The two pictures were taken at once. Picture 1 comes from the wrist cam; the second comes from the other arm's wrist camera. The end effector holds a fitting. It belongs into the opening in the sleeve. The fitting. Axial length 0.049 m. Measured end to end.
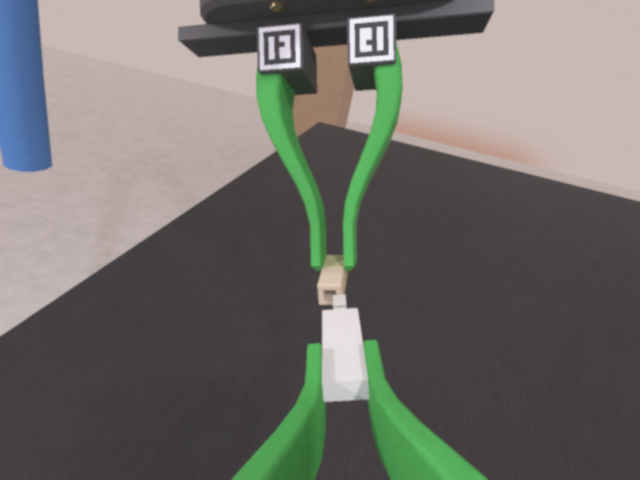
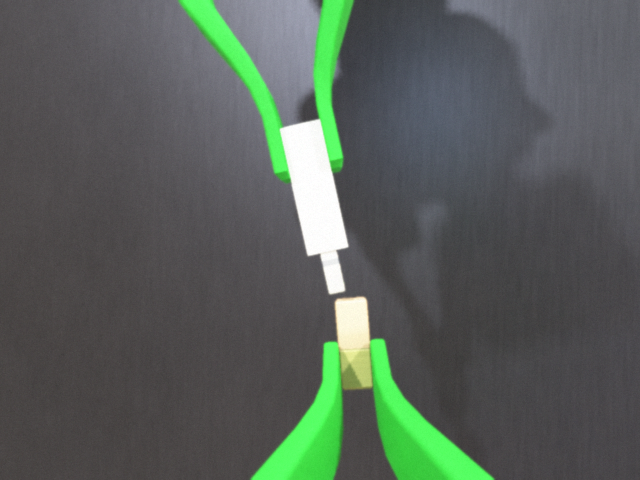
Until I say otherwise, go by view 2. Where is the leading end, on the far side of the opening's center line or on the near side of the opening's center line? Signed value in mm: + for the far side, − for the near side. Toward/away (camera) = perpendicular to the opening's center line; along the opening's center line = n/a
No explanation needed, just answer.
0
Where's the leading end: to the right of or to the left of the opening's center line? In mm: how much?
Left, 4 mm
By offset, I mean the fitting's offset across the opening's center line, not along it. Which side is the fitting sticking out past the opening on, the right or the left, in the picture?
left
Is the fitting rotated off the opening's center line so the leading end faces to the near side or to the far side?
Far side
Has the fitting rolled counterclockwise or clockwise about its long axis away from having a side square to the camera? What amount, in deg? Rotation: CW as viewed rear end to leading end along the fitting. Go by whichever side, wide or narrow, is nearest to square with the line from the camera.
Unclear from this view: somewhere between 23 degrees clockwise and 8 degrees counterclockwise. A closer look or another angle would help.
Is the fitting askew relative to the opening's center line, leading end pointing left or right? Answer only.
Right
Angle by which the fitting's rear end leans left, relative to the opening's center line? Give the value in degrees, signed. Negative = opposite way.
8
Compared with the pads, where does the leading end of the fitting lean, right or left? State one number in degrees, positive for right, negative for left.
0
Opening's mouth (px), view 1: (330, 295)
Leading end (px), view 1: (339, 300)
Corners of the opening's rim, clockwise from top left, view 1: (323, 289), (335, 289), (336, 300), (324, 300)
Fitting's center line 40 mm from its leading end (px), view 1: (344, 368)
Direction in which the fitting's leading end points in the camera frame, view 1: [0.01, -0.34, 0.94]
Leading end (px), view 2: (337, 291)
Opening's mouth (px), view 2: (350, 299)
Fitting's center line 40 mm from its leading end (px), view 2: (307, 157)
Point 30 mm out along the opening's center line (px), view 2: (342, 197)
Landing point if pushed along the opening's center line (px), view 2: (337, 300)
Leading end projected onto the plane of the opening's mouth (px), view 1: (340, 296)
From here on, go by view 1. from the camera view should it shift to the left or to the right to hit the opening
to the left
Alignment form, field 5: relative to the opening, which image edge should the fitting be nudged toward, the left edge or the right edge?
Left edge
